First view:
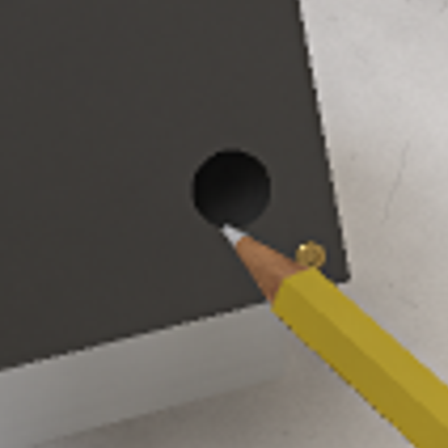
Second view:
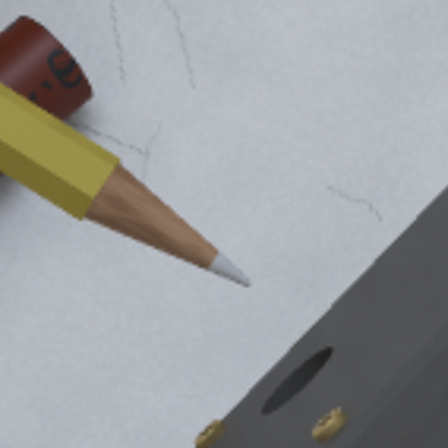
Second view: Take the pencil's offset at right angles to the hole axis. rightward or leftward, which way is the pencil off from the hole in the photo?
rightward
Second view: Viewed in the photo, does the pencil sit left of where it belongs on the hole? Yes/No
No
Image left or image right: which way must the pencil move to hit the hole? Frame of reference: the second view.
Image left
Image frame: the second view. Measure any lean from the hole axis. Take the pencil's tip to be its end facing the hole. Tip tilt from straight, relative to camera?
11° toward the camera.
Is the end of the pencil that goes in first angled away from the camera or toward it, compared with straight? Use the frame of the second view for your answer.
toward
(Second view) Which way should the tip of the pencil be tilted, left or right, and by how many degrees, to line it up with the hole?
Left, 14 degrees
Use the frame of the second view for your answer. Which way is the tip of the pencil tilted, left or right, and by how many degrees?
Right, 14 degrees
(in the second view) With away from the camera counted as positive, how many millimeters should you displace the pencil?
-2.3 mm
